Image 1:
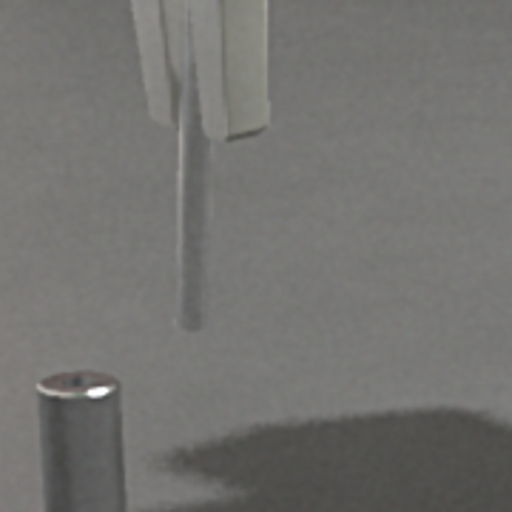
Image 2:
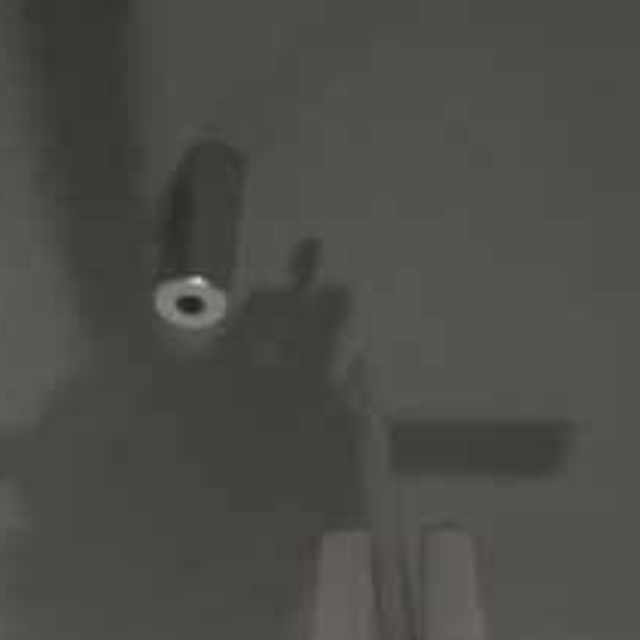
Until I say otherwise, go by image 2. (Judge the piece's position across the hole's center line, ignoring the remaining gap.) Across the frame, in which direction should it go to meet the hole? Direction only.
left
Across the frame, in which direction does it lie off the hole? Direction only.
right
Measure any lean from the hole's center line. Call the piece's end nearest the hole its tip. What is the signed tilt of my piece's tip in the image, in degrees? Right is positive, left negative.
-7.0°
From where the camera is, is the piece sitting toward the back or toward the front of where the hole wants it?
front
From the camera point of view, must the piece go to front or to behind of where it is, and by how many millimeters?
To behind, 5.4 mm
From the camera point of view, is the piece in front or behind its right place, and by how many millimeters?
In front, 5.4 mm
